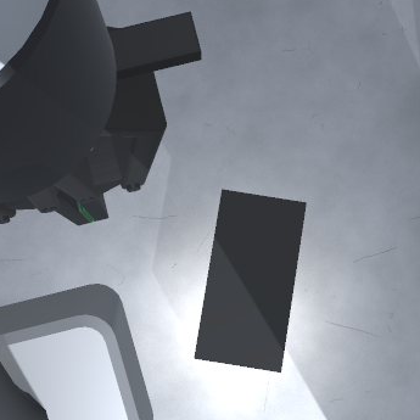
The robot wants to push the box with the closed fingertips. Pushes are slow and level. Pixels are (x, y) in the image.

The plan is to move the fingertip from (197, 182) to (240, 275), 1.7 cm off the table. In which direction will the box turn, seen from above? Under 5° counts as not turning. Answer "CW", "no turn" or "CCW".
CW
